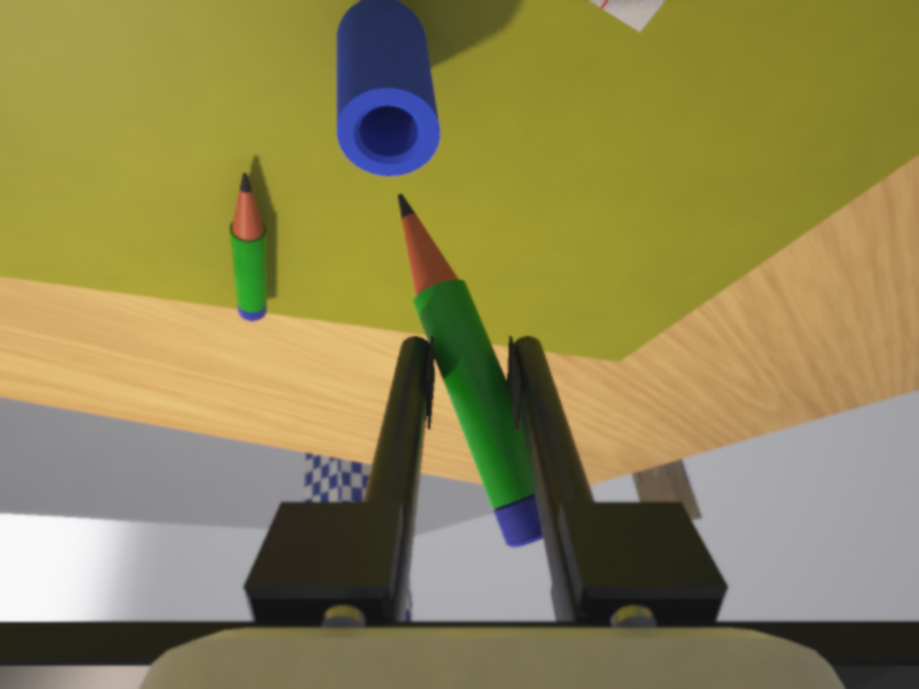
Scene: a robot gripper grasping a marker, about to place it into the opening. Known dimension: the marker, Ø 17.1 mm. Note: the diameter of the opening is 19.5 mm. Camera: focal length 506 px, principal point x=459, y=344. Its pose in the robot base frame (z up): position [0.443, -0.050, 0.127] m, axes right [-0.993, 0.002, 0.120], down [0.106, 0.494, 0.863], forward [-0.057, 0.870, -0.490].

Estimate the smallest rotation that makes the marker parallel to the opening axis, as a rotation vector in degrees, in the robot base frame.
[14, 15, 0]
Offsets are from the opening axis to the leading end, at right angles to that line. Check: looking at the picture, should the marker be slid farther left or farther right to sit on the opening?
Farther left
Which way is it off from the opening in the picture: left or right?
Right
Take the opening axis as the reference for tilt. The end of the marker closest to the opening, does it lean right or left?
It leans left.
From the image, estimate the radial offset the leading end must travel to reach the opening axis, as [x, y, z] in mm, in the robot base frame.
[1.6, -5.3, 0.0]
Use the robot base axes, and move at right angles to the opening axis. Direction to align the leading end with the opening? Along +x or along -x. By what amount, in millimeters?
1.6 mm +x
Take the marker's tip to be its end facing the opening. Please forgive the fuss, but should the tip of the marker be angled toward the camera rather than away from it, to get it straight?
No
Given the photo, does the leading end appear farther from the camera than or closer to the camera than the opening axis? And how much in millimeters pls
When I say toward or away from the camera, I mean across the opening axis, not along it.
5.2 mm farther
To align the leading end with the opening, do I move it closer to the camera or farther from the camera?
closer
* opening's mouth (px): x=389, y=135
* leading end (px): x=400, y=195
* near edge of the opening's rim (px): x=386, y=109
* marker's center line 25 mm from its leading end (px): x=427, y=262
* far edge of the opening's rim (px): x=391, y=159
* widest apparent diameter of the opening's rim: 59 px
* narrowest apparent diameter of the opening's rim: 50 px
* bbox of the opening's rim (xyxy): [359, 109, 418, 160]
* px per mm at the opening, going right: 3.0
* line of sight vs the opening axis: 37.7°
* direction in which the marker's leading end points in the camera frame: [-0.36, -0.90, 0.24]
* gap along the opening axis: 21.9 mm
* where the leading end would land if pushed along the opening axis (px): x=396, y=148
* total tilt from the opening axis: 20.0°
